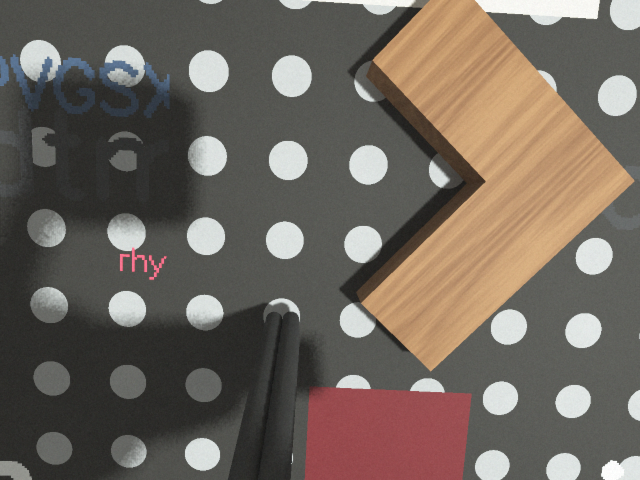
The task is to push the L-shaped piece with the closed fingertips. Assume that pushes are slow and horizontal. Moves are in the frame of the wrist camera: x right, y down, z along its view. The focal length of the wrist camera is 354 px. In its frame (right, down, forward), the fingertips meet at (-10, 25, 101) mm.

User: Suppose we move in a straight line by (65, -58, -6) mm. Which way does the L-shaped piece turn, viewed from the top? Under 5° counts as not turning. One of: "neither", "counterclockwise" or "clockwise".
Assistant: clockwise

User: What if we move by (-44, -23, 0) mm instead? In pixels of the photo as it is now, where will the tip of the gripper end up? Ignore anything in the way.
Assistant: (129, 248)

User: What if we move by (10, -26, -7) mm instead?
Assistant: (317, 238)

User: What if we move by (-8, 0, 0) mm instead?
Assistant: (254, 328)
